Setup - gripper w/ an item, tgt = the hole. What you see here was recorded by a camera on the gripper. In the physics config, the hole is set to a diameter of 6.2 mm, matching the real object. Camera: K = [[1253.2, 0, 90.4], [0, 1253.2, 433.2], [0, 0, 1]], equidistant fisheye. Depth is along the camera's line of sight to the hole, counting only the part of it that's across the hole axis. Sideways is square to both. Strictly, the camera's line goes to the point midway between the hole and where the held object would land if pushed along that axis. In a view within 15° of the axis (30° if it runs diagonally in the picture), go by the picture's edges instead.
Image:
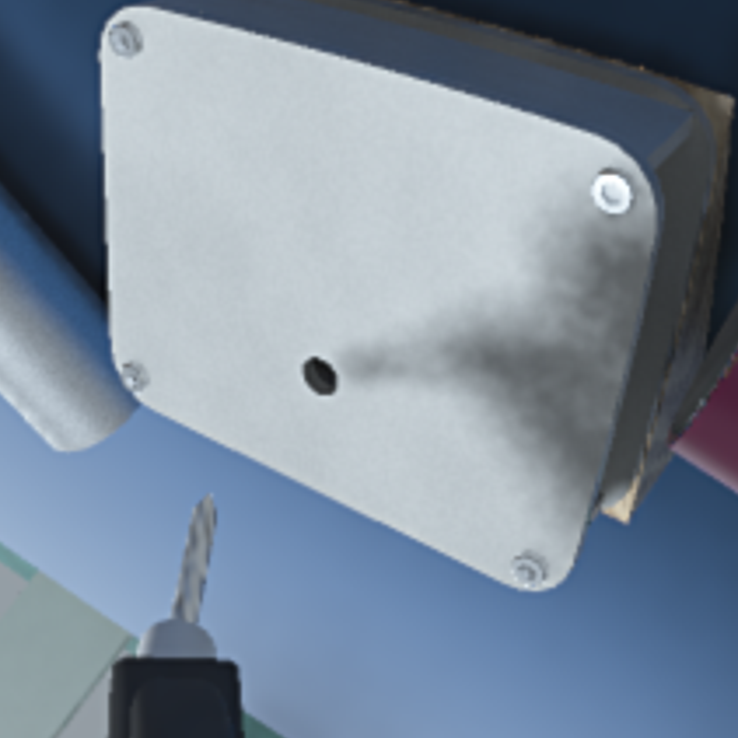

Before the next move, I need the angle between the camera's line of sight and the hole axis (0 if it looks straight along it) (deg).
45°
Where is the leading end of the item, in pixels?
(208, 495)
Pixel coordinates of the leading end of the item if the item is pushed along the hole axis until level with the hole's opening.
(330, 393)
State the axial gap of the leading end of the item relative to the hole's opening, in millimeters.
28.3 mm
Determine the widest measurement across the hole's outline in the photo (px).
43 px
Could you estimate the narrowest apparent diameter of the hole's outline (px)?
30 px
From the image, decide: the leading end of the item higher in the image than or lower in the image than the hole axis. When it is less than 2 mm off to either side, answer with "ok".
lower
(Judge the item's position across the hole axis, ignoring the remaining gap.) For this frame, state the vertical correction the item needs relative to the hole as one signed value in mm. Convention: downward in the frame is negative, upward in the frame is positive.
+2.8 mm
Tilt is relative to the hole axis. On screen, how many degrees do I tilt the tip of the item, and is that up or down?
19°, down
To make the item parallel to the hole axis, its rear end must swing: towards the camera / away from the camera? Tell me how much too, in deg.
away, 28°
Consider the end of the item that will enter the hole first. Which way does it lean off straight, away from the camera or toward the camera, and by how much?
Away from the camera, 28°
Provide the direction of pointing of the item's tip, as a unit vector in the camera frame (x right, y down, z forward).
[0.18, -0.47, 0.87]
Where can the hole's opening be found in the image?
(320, 376)
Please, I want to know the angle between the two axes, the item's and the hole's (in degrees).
33°
